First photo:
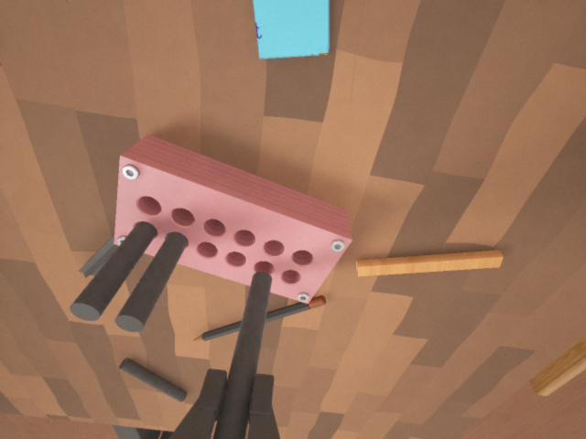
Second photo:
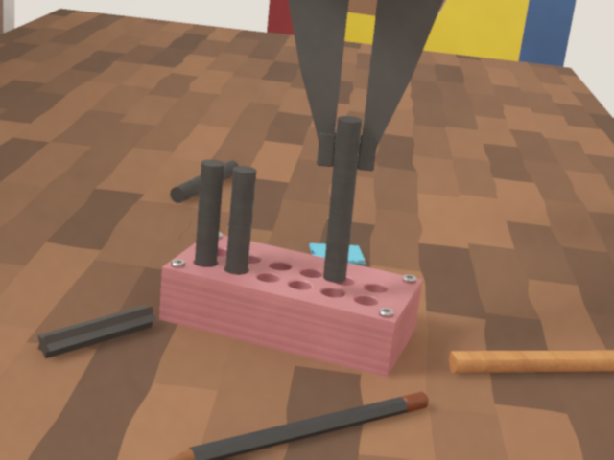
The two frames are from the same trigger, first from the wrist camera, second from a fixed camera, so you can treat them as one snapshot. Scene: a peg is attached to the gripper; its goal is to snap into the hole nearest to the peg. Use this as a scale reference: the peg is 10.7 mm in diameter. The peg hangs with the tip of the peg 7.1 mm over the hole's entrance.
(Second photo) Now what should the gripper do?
It's lined up and straight, so slide it straight in.
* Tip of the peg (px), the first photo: (262, 278)
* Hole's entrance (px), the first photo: (264, 269)
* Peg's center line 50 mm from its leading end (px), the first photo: (242, 373)
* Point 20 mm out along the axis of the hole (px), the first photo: (258, 298)
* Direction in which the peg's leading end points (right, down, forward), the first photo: [0.07, -0.59, 0.81]
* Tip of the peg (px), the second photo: (334, 278)
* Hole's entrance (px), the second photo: (332, 292)
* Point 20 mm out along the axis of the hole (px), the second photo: (337, 251)
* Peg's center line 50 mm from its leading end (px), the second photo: (344, 173)
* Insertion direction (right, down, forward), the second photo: [-0.10, 0.93, 0.35]
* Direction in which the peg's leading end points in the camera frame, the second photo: [-0.08, 0.93, 0.36]
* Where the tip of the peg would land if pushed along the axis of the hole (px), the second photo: (332, 292)
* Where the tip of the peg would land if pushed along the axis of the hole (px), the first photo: (264, 269)
